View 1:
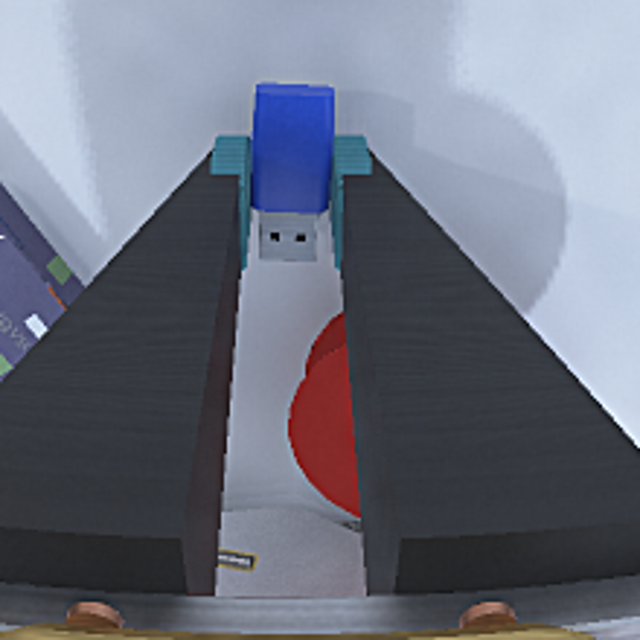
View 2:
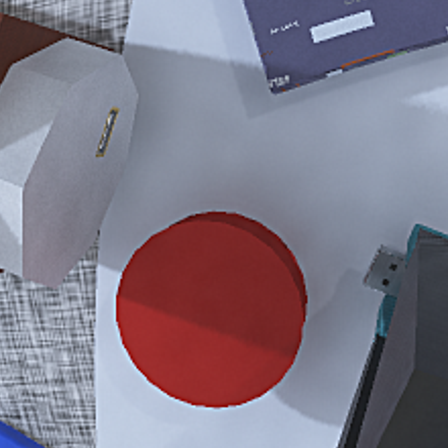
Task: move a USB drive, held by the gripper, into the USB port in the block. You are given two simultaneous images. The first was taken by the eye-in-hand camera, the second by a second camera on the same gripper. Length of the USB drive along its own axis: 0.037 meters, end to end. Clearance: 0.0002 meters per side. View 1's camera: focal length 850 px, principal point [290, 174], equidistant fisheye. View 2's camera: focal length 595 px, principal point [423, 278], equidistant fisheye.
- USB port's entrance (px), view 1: [229, 559]
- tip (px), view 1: [286, 257]
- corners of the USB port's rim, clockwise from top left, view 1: [209, 548], [255, 556], [251, 569], [204, 561]
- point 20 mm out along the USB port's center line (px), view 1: [227, 502]
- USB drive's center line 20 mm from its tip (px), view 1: [291, 169]
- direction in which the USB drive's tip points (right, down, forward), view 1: [-0.05, 0.93, 0.35]
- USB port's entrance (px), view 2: [107, 132]
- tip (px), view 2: [371, 264]
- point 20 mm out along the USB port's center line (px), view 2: [171, 155]
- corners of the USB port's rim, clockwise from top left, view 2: [111, 110], [117, 110], [104, 153], [97, 154]
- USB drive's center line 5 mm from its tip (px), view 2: [387, 270]
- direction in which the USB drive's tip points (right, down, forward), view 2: [-0.90, -0.37, -0.22]
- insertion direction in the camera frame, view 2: [-0.92, -0.33, -0.21]
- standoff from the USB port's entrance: 82.1 mm
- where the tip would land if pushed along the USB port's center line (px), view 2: [110, 169]
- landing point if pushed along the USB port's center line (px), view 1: [283, 535]

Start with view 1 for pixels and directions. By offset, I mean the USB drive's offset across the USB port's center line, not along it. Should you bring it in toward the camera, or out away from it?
In toward the camera

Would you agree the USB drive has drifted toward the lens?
No

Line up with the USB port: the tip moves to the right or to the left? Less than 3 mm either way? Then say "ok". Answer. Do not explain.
left

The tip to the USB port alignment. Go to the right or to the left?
left

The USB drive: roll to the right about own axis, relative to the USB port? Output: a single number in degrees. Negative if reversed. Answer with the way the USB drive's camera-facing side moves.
12

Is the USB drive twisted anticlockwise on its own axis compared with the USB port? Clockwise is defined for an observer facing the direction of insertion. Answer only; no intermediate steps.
yes

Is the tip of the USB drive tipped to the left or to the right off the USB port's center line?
left

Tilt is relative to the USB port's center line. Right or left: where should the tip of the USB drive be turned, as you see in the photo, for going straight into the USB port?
right
